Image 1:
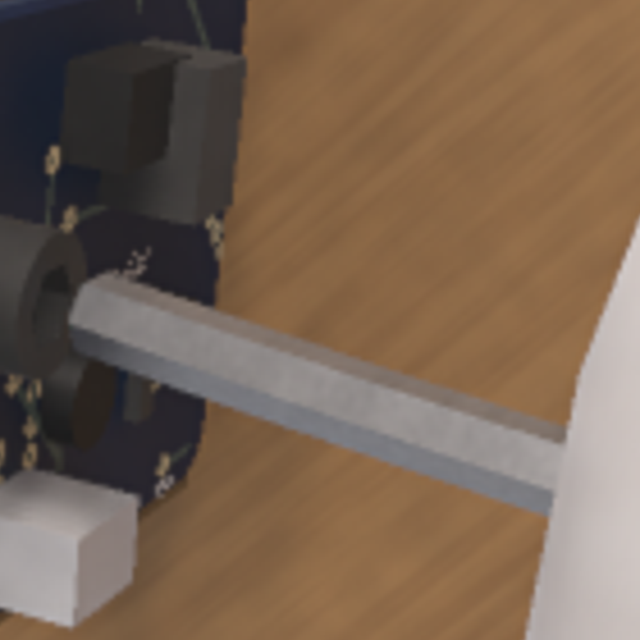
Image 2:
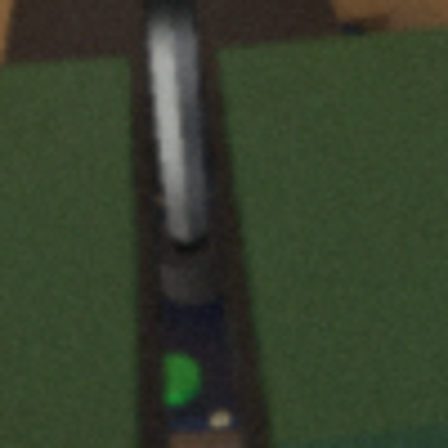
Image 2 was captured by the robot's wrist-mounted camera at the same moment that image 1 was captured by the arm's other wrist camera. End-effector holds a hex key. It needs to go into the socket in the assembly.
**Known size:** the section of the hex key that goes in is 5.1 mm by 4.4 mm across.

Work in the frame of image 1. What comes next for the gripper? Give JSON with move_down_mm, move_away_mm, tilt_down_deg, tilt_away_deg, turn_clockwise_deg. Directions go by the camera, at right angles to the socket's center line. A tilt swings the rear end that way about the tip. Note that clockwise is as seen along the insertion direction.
{"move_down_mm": 0.3, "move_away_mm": -0.6, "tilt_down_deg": -6, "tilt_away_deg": 3, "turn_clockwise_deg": 3}
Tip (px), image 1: [86, 310]
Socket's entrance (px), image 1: [52, 306]
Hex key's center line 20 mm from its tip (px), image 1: [383, 413]
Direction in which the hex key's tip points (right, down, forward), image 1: [-0.93, -0.25, 0.25]
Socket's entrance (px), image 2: [189, 240]
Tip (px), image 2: [187, 225]
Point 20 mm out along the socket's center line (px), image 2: [167, 129]
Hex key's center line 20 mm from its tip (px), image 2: [178, 122]
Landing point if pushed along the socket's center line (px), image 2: [189, 235]
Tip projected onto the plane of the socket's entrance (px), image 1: [57, 303]
